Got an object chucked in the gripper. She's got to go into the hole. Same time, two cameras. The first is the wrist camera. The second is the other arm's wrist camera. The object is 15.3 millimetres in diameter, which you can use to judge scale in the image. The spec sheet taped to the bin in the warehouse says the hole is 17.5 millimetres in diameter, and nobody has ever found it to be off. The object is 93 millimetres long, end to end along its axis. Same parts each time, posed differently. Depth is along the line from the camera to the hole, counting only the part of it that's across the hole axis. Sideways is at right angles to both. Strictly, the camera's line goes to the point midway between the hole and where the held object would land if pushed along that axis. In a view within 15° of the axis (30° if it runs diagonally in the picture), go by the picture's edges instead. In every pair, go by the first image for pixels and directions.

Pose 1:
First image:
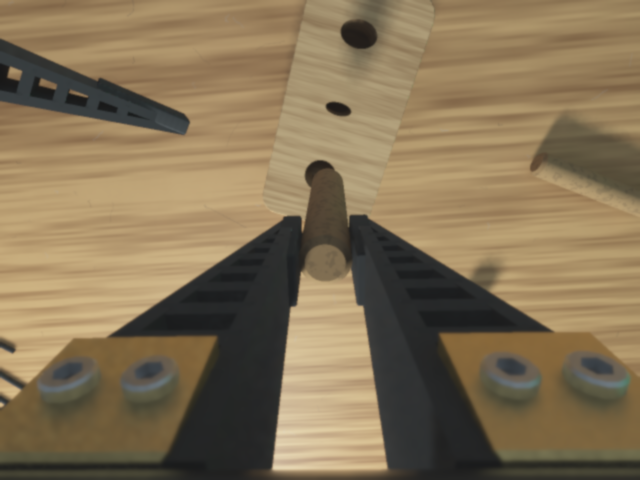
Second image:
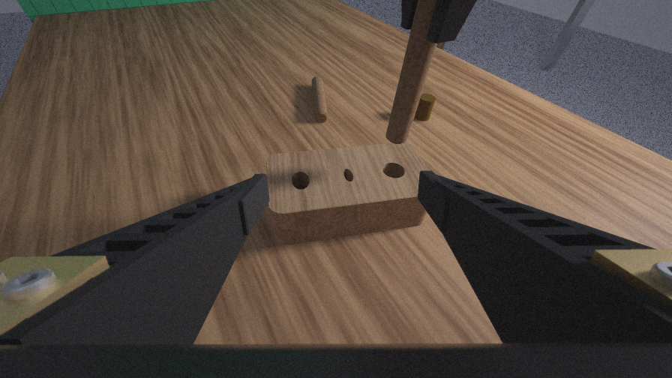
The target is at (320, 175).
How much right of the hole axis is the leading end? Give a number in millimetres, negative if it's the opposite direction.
+4

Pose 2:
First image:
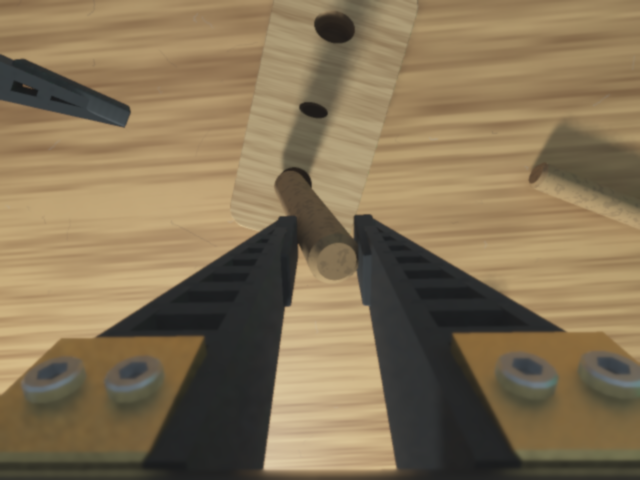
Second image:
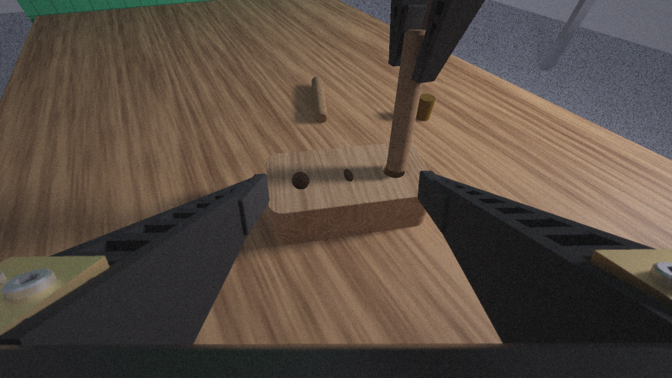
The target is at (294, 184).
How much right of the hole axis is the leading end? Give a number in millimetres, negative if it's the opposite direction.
-2

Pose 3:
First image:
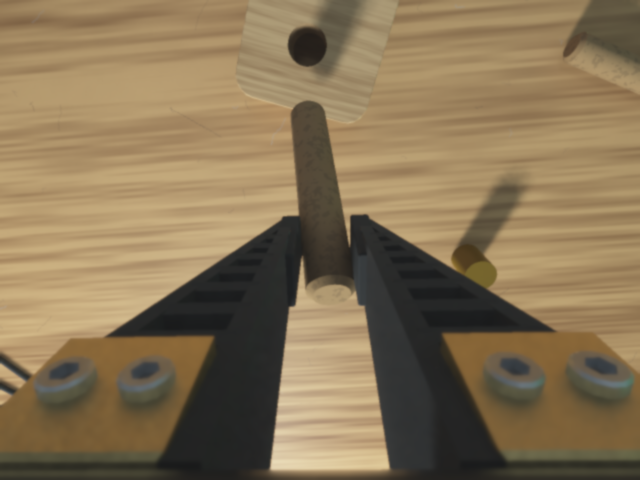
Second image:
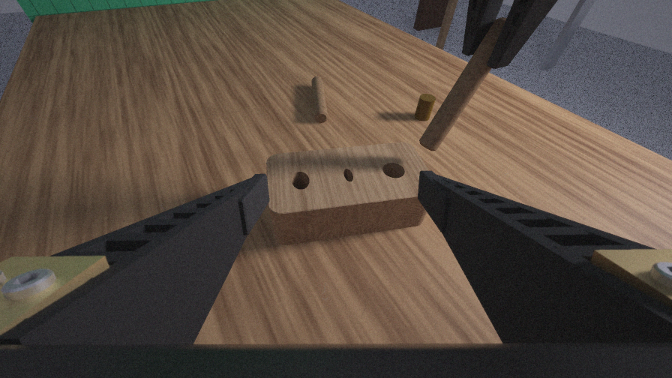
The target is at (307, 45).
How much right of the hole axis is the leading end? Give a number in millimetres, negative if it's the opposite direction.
0

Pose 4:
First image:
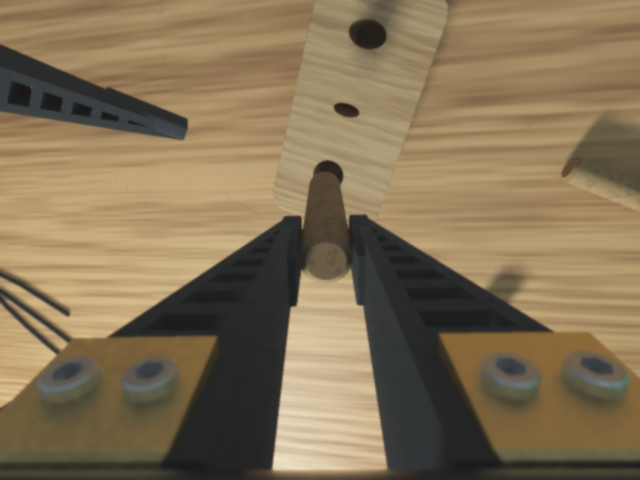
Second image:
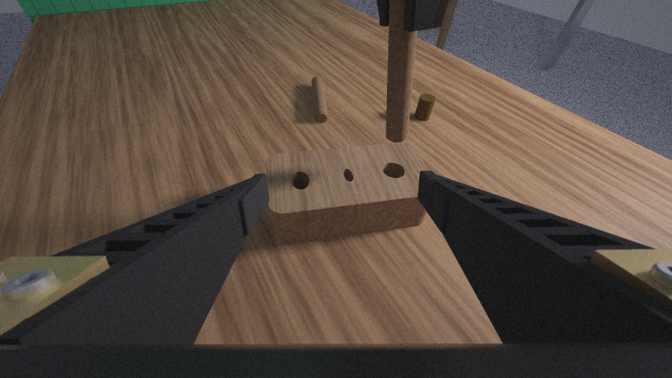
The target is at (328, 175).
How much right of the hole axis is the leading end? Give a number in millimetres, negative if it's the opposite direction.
+1

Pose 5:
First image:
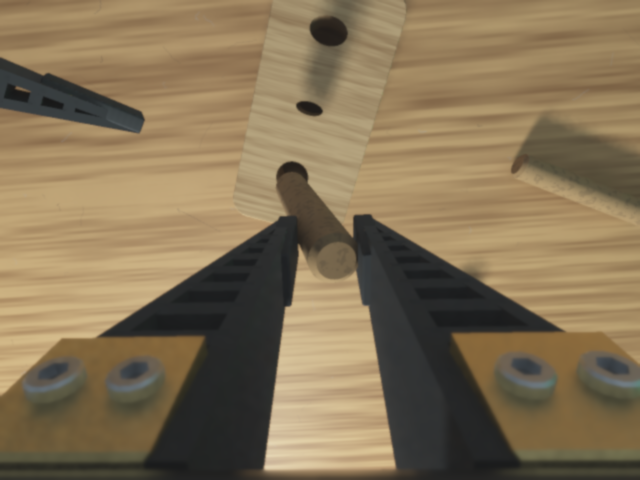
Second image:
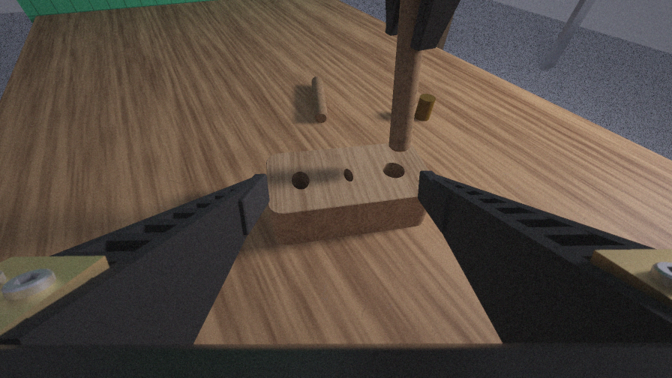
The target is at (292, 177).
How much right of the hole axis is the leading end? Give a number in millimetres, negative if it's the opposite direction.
+1

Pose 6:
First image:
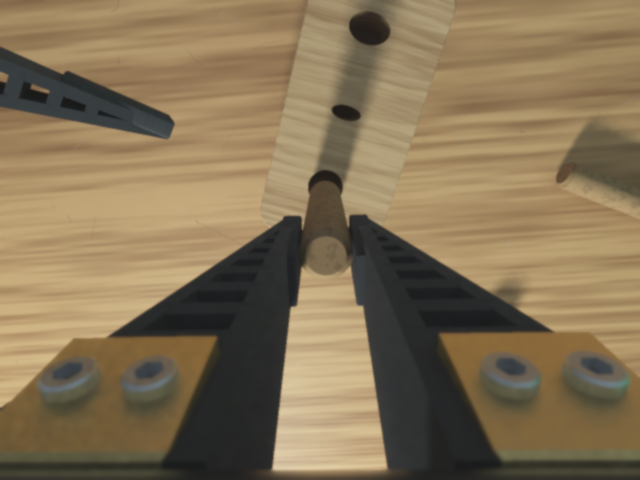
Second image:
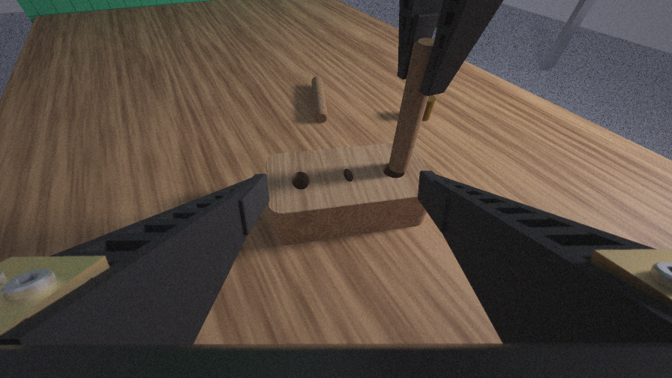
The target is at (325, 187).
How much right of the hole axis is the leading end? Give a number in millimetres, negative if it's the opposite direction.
0
